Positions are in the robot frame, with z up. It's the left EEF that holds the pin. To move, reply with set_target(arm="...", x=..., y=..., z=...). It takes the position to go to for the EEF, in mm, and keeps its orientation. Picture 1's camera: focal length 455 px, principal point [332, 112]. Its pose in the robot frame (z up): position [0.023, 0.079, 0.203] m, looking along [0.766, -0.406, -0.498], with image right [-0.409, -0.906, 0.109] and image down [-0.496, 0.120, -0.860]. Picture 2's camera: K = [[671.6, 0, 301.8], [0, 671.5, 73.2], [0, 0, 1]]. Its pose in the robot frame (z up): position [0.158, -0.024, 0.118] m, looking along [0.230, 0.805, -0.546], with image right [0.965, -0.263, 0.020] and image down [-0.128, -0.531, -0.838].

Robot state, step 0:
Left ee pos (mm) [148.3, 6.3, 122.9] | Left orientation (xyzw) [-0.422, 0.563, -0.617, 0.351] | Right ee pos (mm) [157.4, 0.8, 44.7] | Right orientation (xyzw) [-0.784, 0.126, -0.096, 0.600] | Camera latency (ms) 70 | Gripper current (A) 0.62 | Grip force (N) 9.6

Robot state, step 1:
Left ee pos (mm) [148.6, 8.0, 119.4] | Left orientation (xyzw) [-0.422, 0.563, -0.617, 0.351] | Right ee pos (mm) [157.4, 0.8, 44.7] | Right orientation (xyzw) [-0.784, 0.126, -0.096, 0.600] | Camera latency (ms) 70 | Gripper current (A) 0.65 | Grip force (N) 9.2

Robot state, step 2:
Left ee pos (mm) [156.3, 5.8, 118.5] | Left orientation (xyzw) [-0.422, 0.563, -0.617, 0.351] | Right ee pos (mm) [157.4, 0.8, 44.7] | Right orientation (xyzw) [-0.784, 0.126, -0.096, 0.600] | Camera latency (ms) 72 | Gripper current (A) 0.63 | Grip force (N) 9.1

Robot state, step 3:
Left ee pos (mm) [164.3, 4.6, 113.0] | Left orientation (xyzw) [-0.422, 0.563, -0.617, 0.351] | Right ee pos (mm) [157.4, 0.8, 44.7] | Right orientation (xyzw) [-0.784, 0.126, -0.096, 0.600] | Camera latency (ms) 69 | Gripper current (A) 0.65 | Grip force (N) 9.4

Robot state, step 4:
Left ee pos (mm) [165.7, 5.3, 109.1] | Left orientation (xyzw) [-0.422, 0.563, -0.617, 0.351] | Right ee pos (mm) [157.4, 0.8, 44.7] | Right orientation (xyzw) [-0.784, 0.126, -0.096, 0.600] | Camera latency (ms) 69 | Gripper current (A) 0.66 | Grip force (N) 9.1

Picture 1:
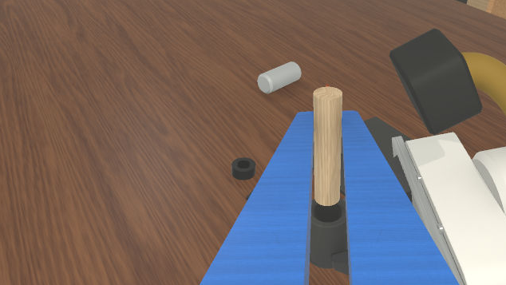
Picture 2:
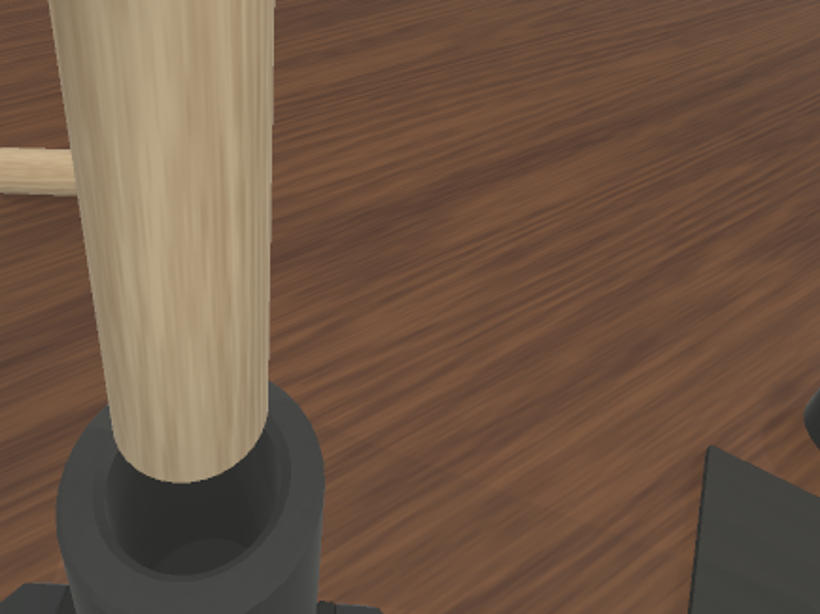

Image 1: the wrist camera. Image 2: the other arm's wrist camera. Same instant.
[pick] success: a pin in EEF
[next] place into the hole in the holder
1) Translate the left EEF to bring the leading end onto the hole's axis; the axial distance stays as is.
set_target(arm="left", x=165.5, y=5.1, z=109.1)
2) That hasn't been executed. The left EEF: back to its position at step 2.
set_target(arm="left", x=156.3, y=5.8, z=118.5)
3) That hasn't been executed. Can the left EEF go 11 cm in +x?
set_target(arm="left", x=275.7, y=5.3, z=109.1)
